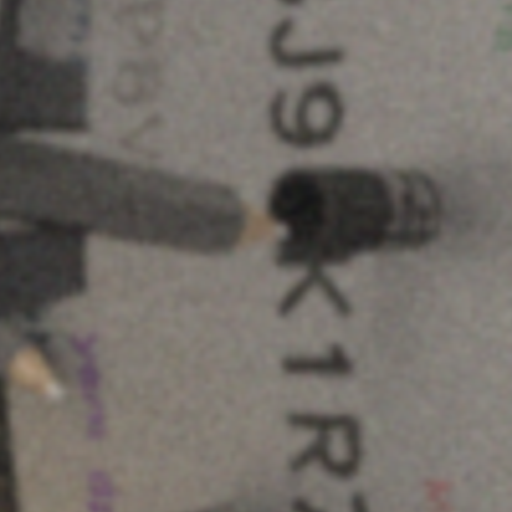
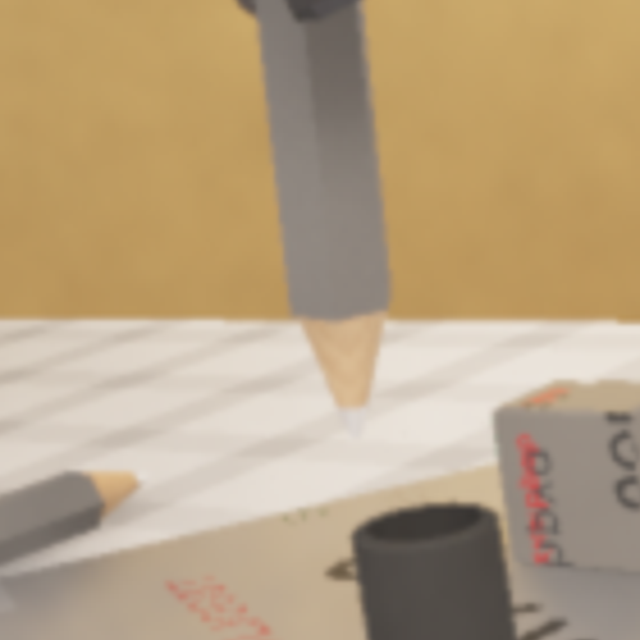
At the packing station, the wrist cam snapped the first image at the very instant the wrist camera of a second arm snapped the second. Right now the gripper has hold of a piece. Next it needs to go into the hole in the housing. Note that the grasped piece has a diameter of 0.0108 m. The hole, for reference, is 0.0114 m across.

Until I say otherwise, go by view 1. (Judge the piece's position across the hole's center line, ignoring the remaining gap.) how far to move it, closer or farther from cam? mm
farther, 5 mm

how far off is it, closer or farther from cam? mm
closer, 5 mm

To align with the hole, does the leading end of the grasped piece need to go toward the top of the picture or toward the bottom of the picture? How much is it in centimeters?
0.3 cm up

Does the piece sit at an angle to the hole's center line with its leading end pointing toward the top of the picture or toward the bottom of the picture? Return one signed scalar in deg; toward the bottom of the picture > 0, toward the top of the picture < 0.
8.7

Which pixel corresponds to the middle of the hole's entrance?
(297,212)

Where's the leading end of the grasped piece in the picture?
(283,233)

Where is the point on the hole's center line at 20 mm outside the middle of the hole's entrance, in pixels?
(212,214)

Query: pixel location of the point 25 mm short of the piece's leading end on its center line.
(166,210)

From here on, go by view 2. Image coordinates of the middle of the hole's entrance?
(424,523)

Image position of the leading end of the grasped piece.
(355,436)

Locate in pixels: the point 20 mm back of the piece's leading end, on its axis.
(335,242)

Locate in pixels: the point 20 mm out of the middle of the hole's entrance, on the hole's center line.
(393,324)

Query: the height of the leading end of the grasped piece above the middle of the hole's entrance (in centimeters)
0.9

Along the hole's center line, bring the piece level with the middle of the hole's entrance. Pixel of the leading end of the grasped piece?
(369,526)

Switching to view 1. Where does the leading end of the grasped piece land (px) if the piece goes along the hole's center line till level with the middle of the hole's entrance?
(320,231)
